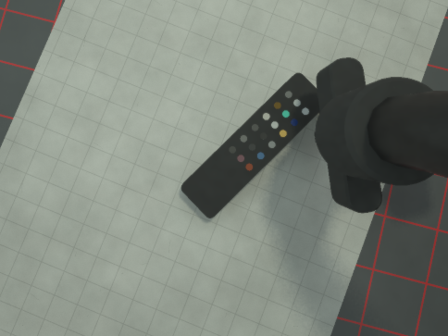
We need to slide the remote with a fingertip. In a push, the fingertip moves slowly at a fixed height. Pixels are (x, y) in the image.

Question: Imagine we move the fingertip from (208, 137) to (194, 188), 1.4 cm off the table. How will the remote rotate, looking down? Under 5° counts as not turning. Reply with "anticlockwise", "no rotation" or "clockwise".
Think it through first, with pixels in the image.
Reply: In the image, it goes mostly down.
The center of mass is at (253, 144).
The push's line passes left of the center of mass.
Pushing down, left of the center of mass, turns it counterclockwise.
Answer: anticlockwise
